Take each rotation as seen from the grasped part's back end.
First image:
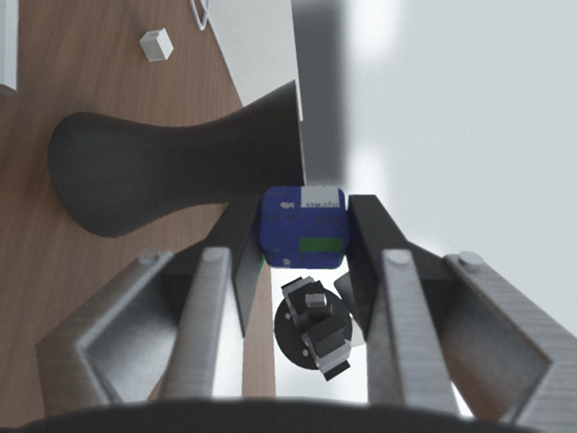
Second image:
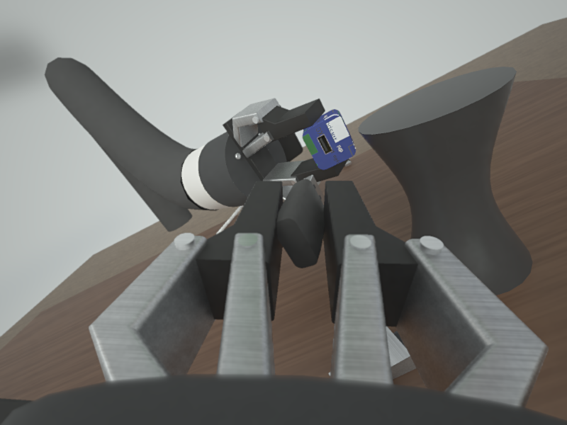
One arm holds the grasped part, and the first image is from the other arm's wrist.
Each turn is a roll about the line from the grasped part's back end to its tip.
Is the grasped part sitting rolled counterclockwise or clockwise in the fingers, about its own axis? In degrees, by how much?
counterclockwise, 28°

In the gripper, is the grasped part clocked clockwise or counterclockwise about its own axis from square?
counterclockwise
